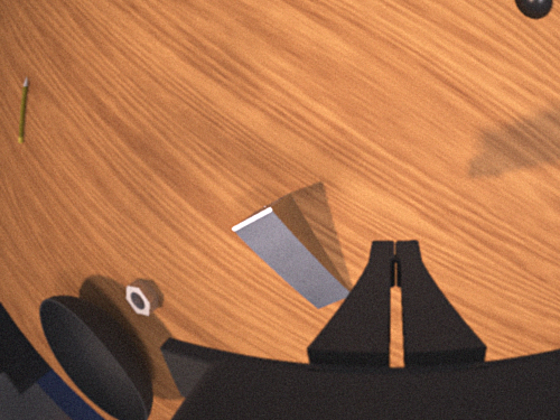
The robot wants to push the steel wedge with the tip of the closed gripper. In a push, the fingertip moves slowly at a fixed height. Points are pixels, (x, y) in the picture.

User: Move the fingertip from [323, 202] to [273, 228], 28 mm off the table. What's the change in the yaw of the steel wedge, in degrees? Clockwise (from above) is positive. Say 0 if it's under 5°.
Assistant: -25
